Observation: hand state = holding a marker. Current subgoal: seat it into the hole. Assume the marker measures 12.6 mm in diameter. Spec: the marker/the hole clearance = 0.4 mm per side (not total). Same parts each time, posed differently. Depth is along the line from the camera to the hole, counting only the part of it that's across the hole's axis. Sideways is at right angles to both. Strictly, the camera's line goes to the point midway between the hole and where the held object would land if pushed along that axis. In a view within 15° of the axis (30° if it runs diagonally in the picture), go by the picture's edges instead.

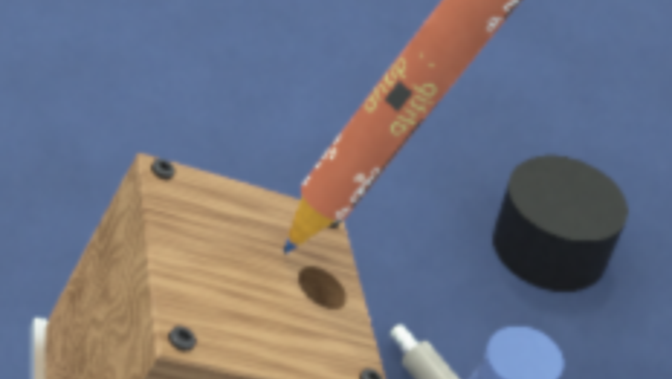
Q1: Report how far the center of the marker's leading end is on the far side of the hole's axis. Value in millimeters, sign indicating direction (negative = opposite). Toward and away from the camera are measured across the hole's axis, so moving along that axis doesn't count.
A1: 0.5
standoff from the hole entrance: 1.3 mm

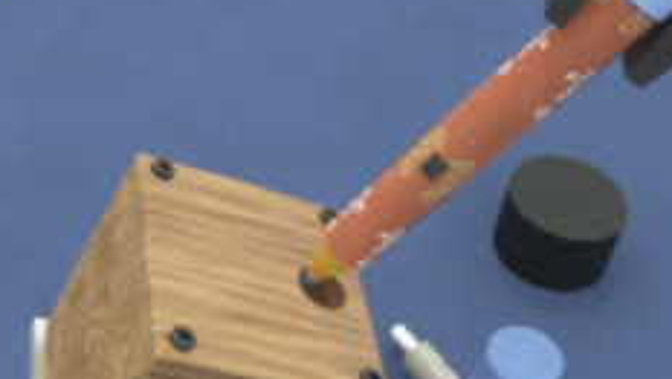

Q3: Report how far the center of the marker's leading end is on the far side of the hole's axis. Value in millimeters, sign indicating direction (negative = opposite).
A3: -4.1
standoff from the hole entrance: 0.3 mm
